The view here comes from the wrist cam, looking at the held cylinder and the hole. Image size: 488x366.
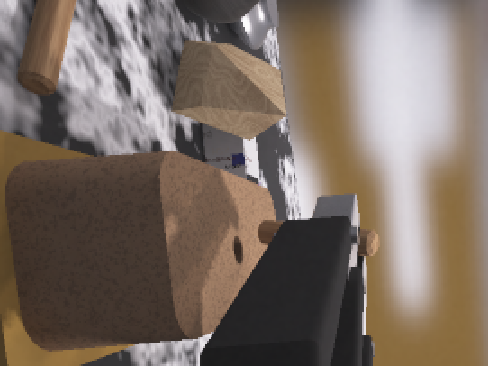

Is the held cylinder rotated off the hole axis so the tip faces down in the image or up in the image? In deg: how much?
9 degrees up

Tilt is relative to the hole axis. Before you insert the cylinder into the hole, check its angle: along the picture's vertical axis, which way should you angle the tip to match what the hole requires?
Down

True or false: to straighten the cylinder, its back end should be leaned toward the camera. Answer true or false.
false

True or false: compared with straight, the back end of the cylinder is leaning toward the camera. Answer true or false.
true

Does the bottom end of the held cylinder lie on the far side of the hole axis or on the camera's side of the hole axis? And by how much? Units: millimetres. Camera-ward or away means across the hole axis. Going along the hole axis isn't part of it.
3 mm to the far side

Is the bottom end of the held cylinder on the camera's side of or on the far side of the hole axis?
far side

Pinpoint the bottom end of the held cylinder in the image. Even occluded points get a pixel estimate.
[262, 231]

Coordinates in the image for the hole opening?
[238, 249]

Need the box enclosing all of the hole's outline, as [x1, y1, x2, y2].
[233, 235, 243, 263]

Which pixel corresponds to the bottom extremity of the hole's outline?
[240, 263]

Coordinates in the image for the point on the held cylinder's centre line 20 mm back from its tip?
[311, 237]

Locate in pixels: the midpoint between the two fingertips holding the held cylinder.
[343, 237]

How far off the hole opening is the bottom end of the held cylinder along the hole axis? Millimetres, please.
8 mm

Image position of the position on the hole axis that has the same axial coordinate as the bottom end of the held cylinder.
[261, 247]

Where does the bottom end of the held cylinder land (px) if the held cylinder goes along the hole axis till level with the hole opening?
[239, 233]

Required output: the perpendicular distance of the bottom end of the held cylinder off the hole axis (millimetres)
7
